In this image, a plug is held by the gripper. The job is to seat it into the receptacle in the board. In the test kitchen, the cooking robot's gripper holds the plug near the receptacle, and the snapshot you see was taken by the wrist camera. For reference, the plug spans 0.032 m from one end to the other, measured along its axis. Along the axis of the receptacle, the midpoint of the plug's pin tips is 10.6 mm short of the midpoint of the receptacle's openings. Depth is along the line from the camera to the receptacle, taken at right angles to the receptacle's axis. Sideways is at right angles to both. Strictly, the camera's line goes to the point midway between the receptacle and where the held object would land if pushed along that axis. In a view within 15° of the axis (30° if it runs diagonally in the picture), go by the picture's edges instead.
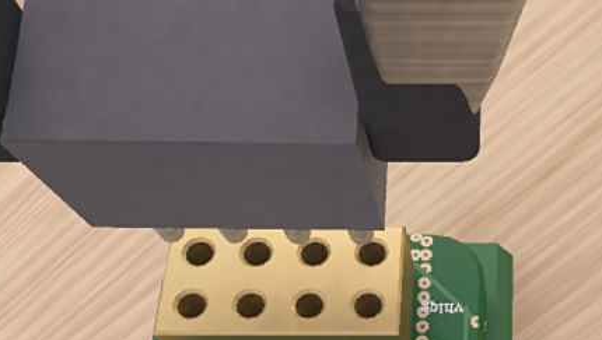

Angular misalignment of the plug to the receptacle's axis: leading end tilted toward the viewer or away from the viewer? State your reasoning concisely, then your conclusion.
If it were straight, the plug would be seen about 35° from end-on
It's seen about 28° from end-on
Its back end leans 35 - 28 = 7° toward the viewer, so its leading end points away from the viewer
So: away
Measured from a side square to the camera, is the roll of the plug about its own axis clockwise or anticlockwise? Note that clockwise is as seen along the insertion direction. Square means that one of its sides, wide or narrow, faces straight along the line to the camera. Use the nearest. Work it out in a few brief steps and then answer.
Across its leading end, its midline runs from x=166, y=202 to x=372, y=204
Square to the camera, that would run from x=175, y=252 to x=360, y=156
So it's rolled about 31° clockwise
So: clockwise
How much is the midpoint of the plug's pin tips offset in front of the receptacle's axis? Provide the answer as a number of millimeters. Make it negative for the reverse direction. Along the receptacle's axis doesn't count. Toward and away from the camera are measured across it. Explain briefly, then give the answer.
Leading end at x=269, y=203, receptacle at x=282, y=277
Gap along the axis ≈ 10.6 mm
Pushed straight in, it lands at x=288, y=244
Its miss has a component of 27.7 px away from the viewer
Scale that way ≈ 6.28 px/mm
Offset = 27.7 / 6.28 = 4.4 mm
So: -4.4
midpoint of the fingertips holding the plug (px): x=212, y=110
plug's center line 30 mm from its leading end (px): x=195, y=75
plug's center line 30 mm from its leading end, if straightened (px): x=192, y=40
